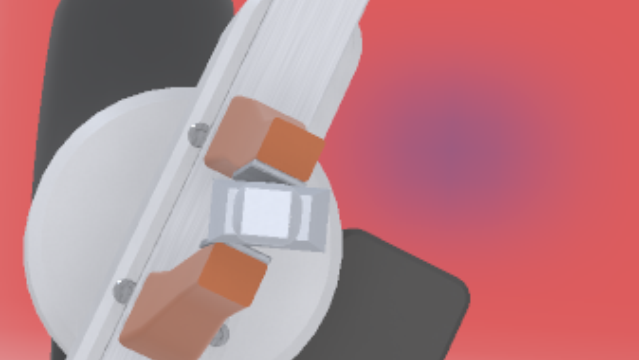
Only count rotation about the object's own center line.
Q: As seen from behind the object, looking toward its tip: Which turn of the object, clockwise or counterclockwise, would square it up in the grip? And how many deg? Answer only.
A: counterclockwise, 19.6 degrees
